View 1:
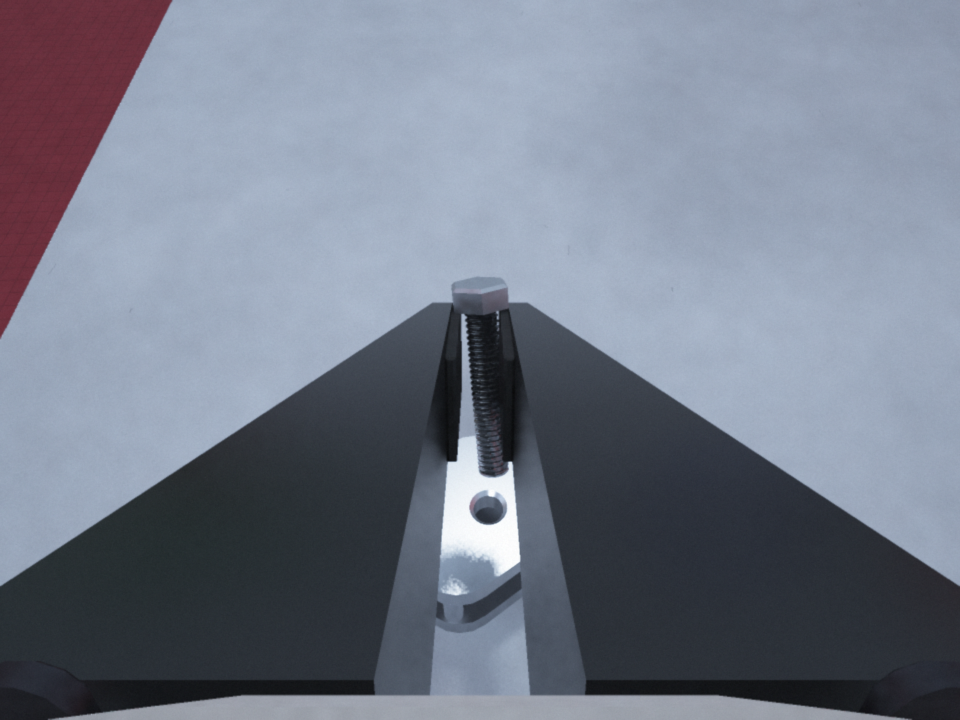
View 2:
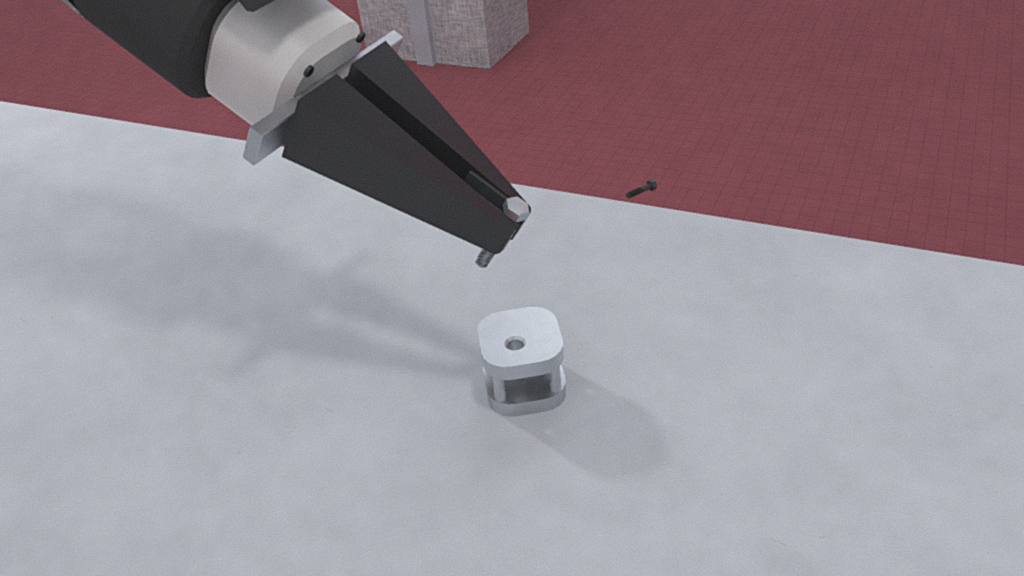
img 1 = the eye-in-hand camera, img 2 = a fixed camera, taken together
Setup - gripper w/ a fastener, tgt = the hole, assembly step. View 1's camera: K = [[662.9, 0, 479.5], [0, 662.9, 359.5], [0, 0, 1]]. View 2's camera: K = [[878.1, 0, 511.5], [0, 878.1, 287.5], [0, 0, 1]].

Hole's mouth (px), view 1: (488, 507)
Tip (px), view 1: (493, 470)
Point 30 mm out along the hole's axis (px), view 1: (489, 446)
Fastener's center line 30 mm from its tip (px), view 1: (481, 320)
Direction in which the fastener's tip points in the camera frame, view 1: [0.08, 0.93, 0.35]
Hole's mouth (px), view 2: (515, 343)
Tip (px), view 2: (481, 263)
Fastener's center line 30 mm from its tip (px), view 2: (511, 216)
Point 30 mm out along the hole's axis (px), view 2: (509, 289)
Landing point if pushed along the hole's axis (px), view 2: (490, 337)
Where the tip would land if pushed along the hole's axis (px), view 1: (490, 553)
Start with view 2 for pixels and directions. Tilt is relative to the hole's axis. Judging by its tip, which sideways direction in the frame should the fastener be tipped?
Right
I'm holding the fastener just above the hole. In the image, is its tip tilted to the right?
No
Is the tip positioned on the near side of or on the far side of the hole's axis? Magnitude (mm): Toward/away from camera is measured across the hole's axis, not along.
Far side, 6.1 mm
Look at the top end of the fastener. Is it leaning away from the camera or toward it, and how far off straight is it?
Toward the camera, 14 degrees
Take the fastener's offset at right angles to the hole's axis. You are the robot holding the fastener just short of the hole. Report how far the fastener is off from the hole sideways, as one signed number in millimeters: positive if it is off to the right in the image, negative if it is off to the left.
-10.5 mm
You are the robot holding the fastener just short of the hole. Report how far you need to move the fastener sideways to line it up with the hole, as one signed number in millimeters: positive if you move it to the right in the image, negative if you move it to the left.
+10.5 mm
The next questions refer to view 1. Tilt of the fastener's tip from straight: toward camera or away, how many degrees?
Toward, 32°
